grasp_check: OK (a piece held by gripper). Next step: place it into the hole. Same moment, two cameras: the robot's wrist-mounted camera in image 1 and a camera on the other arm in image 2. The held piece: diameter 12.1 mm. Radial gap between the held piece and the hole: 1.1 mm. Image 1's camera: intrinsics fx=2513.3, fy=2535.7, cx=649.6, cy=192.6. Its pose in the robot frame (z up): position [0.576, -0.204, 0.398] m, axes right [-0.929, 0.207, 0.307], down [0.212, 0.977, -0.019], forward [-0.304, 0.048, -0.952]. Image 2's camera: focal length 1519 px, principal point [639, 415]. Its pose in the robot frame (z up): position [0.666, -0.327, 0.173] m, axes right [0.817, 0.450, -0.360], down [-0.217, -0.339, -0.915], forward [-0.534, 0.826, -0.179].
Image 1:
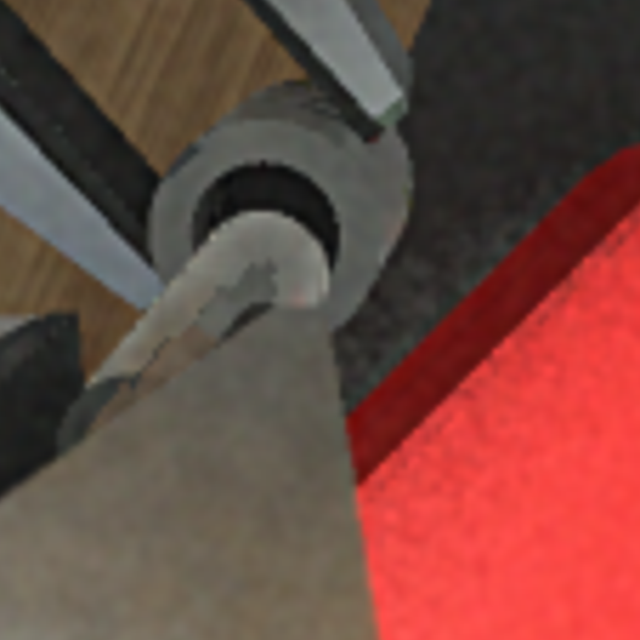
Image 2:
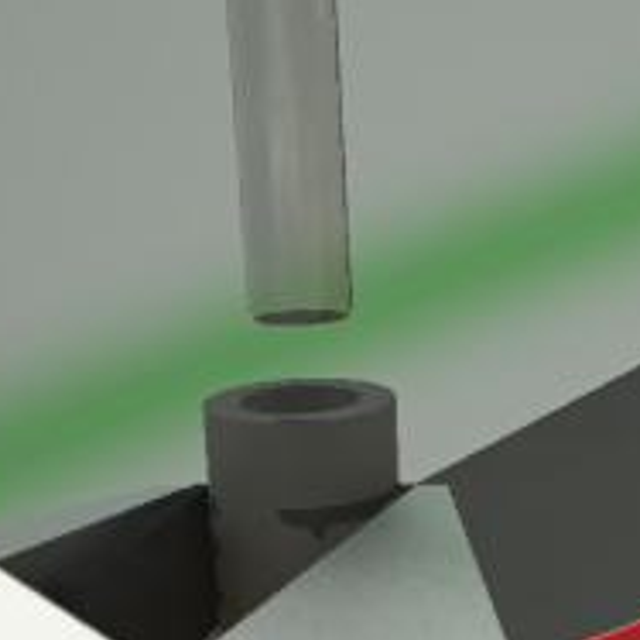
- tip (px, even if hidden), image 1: [263, 274]
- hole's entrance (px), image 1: [265, 235]
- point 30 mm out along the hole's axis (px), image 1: [209, 305]
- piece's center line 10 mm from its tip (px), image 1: [247, 298]
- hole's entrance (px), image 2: [300, 399]
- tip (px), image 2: [301, 317]
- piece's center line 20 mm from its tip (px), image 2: [290, 144]
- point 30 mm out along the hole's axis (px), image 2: [285, 140]
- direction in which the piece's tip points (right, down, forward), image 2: [0.01, 0.97, 0.23]
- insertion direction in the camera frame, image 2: [0.00, 0.97, 0.25]
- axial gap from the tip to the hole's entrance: 9.3 mm
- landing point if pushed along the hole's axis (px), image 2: [305, 394]
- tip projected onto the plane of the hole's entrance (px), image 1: [279, 254]
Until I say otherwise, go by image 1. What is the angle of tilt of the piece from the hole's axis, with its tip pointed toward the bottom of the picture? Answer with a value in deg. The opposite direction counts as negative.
0
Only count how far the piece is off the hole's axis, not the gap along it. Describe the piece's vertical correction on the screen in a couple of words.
Move it up
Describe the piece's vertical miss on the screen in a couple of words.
Too far down
